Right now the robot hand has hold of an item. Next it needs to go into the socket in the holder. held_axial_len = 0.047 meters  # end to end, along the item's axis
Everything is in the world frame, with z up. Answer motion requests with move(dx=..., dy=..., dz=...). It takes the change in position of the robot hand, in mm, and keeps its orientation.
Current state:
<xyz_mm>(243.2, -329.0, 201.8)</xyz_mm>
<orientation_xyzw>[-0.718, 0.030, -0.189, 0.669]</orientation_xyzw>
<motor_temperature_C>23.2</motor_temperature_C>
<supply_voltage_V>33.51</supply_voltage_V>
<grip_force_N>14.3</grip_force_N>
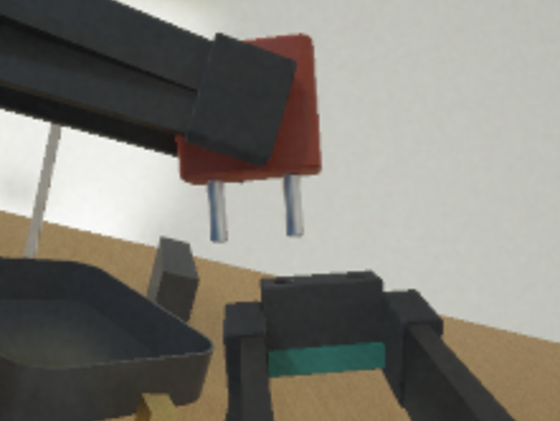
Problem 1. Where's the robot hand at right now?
(243.2, -329.0, 201.8)
